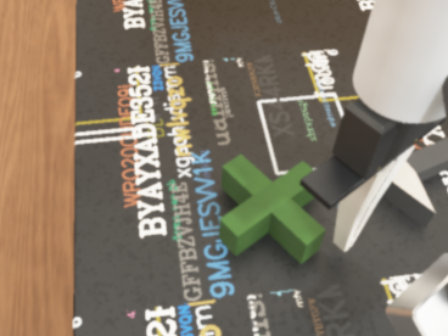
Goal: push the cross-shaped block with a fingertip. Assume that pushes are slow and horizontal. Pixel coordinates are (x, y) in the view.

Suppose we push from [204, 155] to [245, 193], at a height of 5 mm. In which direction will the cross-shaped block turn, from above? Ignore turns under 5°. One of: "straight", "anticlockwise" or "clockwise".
straight
